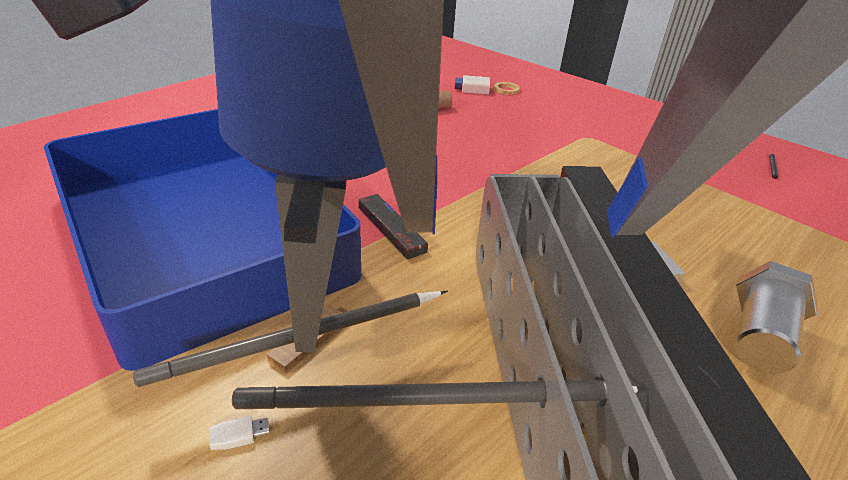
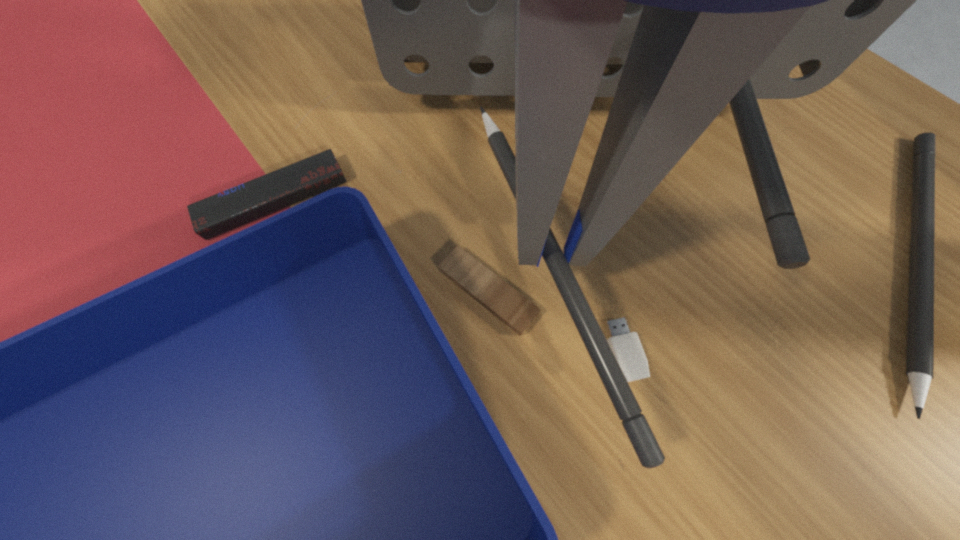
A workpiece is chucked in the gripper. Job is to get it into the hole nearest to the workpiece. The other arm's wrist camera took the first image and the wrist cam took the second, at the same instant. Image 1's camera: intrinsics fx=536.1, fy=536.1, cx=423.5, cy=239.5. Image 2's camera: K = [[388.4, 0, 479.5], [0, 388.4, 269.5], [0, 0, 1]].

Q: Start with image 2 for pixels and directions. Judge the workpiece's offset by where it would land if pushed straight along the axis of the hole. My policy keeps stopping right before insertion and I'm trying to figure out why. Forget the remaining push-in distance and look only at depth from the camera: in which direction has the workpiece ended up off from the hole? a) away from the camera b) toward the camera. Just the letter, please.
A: a
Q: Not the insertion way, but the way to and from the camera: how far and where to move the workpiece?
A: 1.3 mm closer to the camera
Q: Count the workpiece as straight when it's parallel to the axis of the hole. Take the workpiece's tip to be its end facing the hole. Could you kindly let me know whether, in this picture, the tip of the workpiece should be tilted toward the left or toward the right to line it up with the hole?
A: The tip should be tilted toward the right.
